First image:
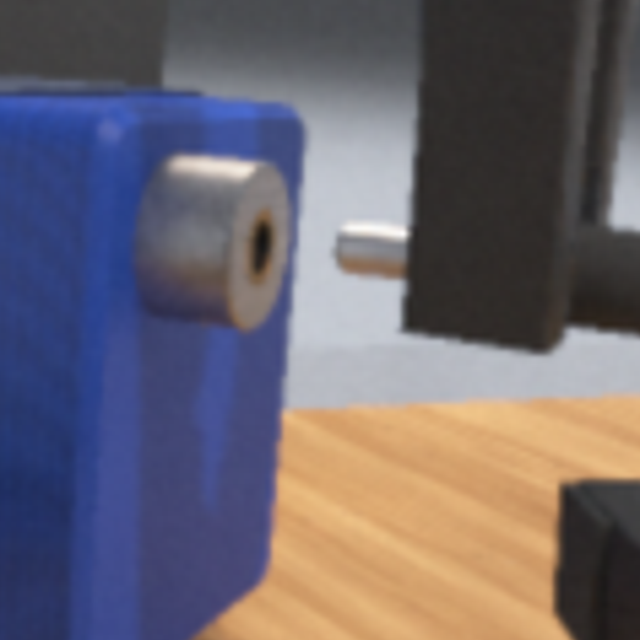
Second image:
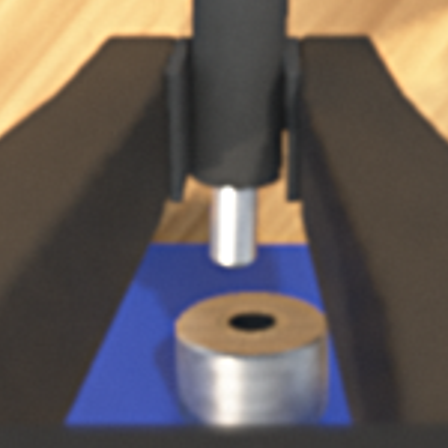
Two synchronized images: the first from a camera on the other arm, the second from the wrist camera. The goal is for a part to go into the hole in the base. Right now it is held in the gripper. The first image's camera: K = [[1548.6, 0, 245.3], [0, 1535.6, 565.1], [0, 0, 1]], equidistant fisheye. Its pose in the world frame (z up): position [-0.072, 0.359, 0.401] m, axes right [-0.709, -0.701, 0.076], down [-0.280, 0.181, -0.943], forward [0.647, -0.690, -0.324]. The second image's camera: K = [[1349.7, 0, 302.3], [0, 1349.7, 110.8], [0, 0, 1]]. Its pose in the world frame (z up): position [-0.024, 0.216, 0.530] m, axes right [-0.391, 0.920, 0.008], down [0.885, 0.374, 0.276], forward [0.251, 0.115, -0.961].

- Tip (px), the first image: (340, 248)
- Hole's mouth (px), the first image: (261, 247)
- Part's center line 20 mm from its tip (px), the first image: (522, 268)
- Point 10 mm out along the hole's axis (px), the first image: (349, 258)
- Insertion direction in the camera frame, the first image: [-0.93, -0.19, 0.33]
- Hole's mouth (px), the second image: (252, 322)
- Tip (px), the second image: (233, 260)
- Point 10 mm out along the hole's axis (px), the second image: (251, 245)
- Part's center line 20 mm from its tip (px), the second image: (237, 99)
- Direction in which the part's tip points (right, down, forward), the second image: [-0.04, 0.95, 0.30]
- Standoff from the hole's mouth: 8.3 mm
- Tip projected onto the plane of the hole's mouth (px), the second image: (234, 324)
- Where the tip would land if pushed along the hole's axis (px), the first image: (268, 239)
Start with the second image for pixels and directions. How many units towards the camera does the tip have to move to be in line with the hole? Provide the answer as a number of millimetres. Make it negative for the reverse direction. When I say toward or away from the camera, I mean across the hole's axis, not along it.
-0.6
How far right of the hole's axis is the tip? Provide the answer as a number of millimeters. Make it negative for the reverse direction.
-2.2
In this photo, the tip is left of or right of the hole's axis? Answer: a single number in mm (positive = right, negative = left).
-2.2
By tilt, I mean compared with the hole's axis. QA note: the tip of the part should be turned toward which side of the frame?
Right
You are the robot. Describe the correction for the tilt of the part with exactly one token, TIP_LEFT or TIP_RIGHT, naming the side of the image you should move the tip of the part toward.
TIP_RIGHT
